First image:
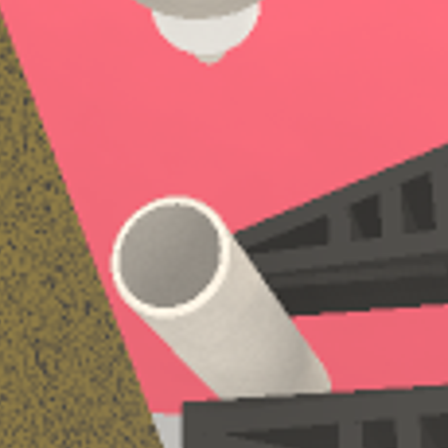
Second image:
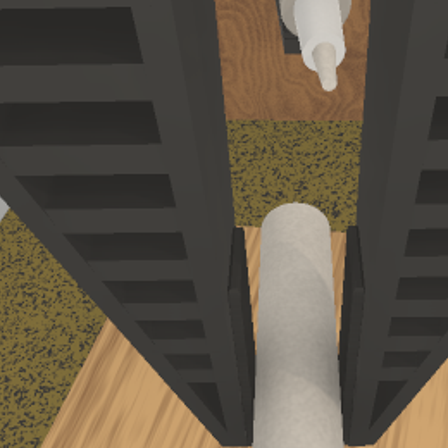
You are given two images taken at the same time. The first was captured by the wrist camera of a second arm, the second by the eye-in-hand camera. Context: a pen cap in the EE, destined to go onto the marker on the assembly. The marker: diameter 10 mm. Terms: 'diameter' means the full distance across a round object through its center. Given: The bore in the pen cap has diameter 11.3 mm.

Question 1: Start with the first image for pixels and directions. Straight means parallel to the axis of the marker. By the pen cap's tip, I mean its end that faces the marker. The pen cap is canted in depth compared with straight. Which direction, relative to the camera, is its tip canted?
Away from the camera

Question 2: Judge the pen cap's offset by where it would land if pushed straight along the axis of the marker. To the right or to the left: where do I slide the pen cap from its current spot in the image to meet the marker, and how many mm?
To the right, 6.6 mm

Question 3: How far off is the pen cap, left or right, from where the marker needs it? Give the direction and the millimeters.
6.6 mm left

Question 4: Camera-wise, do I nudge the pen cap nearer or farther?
farther

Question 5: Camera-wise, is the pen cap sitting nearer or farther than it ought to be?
nearer

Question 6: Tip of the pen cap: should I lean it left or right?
Right.

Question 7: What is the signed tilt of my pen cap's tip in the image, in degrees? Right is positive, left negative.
-12°
